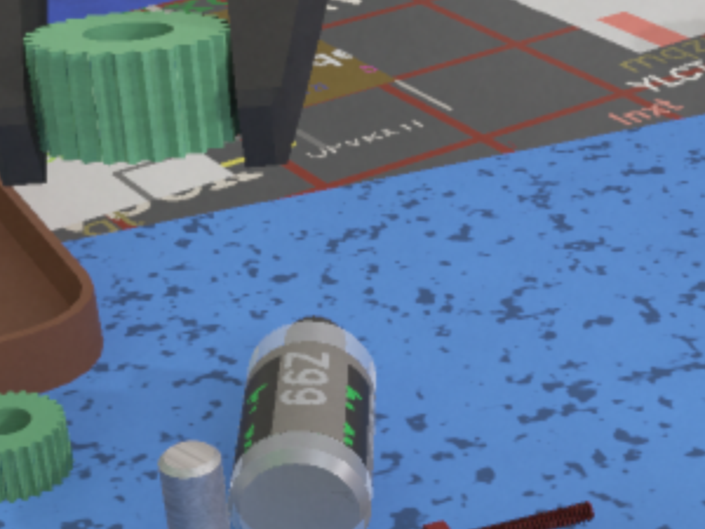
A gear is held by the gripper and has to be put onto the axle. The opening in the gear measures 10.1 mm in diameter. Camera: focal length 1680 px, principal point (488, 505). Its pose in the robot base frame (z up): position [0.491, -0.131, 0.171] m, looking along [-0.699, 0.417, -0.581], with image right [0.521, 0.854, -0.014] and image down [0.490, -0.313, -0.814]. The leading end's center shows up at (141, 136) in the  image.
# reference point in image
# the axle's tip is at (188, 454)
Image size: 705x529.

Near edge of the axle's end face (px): (190, 468)
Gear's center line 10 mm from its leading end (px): (130, 47)
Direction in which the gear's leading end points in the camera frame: [0.03, 0.89, 0.46]
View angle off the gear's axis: 75.5°
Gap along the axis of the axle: 46 mm
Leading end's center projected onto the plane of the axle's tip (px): (188, 468)

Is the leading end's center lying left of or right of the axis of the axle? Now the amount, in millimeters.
0 mm

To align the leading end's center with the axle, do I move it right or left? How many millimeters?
0 mm

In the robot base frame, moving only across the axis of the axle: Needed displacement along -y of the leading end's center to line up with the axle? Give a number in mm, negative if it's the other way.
-1

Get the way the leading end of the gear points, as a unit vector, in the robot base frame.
[0.13, -0.06, -0.99]

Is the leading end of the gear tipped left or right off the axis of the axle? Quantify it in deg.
Left, 1.0°

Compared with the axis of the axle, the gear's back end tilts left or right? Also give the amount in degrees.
Right, 1.0°

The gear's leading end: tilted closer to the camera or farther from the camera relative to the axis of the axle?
Closer

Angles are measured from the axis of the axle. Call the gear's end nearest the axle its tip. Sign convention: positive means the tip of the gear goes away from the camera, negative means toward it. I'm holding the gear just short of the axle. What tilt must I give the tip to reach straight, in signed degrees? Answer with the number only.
8.0

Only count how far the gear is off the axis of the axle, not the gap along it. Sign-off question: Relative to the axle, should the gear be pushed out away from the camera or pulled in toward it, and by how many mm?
Out away from the camera, 3 mm

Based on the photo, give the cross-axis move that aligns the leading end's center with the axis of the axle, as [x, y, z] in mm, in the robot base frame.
[-3.0, 1.3, 0.0]

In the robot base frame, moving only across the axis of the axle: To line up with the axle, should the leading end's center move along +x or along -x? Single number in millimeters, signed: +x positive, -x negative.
-3
